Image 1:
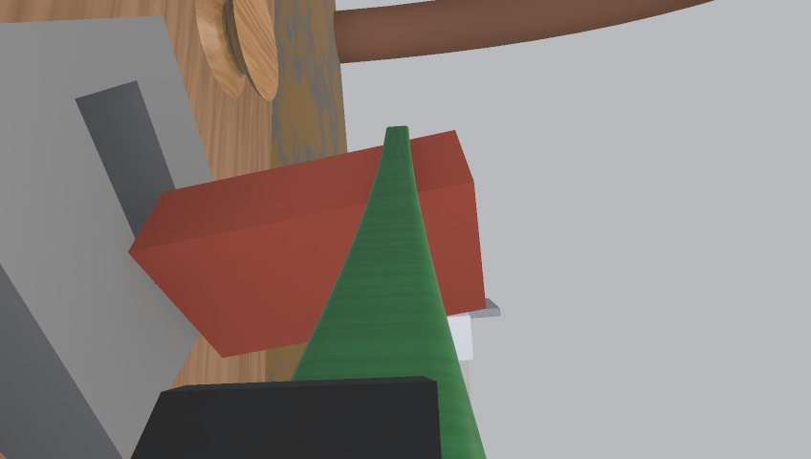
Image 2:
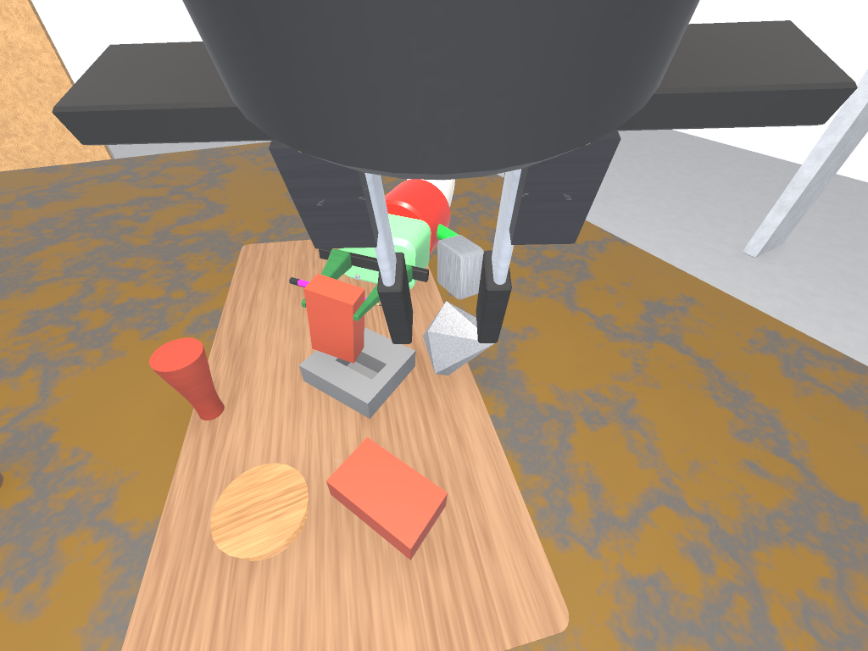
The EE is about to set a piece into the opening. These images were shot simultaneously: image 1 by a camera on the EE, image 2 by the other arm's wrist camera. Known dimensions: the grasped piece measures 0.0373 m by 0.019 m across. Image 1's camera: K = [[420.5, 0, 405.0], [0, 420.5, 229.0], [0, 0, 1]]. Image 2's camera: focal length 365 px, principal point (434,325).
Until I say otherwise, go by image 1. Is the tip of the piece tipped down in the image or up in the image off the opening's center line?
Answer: Down

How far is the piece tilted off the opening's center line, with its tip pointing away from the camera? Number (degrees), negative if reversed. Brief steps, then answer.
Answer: If it were straight, the piece would be seen about 63° from end-on
It's seen about 59° from end-on
Its rear end leans 63 - 59 = 4° toward the camera, so its tip points away from the camera
So: +4

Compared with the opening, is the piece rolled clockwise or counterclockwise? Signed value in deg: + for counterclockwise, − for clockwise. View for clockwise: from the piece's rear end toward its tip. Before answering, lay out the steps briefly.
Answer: Across its tip, its midline runs from (146,219) to (231,325)
Matched to the opening, that would run from (155,208) to (226,338)
So it's rolled about 13° counterclockwise
So: +13

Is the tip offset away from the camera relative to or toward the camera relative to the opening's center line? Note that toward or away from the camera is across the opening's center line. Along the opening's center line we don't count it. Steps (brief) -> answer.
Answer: Image 1: tip at (194,279), opening at (146,182)
Image 2: tip at (338,347), opening at (360,362)
Let g be the gap along the axis, d the offset away from image 1's camera, and s the offset downward in image 1
s ≈ 21.8 mm
In image 1 it looks 6.1 mm out along the axis: 0.86 g + 0.51 d - 0.06 s = 6.1
In image 2 it looks -16.6 mm across the axis (right is positive): -0.95 d - 0.33 s = -16.6
Solving: g = 2.7 mm, d = 9.9 mm
So: Away

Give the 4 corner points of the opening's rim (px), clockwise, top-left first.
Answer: (74,98), (136,80), (193,239), (155,284)

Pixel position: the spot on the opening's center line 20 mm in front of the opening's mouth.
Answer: (242,175)

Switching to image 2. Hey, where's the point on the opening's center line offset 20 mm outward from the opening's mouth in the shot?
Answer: (358,344)

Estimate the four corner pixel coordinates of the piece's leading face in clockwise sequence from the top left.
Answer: (323,333), (364,347), (353,363), (312,348)

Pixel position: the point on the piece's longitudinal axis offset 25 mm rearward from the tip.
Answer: (337,327)

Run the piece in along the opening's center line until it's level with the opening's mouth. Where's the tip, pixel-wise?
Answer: (338,350)

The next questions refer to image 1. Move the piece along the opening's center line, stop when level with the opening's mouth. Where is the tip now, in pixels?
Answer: (182,280)

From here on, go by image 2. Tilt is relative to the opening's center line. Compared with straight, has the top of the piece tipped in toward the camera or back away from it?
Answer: It has tipped 6 degrees in toward the camera.

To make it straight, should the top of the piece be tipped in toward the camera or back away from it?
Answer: It should be tipped 6 degrees back away from the camera.

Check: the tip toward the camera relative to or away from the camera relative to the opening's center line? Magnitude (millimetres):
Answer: 18.0 mm away

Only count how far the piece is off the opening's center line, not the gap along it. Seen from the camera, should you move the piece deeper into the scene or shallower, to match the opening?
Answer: Shallower
